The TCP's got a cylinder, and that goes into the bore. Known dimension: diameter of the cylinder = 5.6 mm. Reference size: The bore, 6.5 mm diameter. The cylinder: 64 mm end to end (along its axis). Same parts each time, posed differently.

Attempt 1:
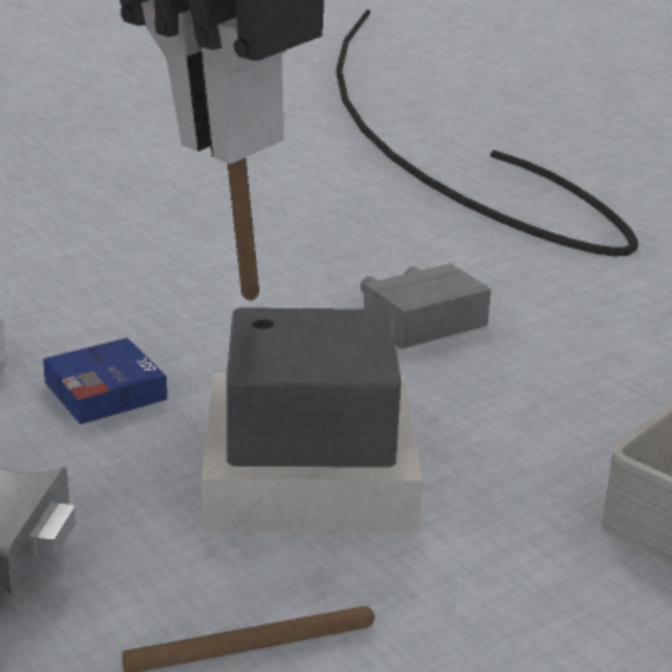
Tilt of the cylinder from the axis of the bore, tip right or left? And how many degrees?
right, 5°
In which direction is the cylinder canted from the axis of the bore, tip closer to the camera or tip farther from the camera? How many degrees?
farther, 5°
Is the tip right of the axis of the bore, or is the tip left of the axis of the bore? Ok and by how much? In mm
left, 3.6 mm
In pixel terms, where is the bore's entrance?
(262, 323)
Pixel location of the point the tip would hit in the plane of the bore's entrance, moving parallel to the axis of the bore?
(251, 317)
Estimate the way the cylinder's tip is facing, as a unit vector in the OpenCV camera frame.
[0.05, 0.87, 0.49]
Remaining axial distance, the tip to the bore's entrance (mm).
6.2 mm

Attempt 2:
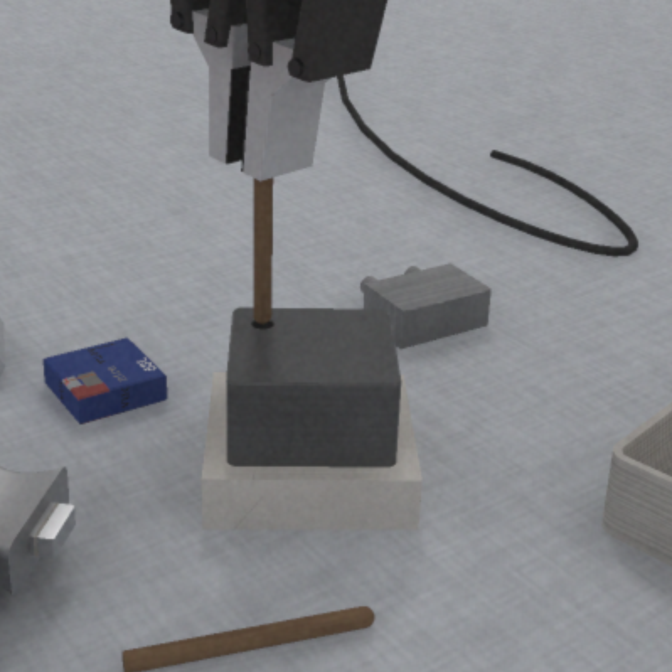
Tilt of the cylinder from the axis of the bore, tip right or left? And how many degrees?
0°
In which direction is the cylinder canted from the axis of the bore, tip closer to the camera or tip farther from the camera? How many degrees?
0°
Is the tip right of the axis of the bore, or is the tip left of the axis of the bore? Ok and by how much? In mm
left, 0.1 mm
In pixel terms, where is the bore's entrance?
(262, 323)
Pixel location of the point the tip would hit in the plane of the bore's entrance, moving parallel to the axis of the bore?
(262, 323)
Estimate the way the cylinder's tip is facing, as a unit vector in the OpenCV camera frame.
[-0.04, 0.91, 0.42]
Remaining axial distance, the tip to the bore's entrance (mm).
0.2 mm
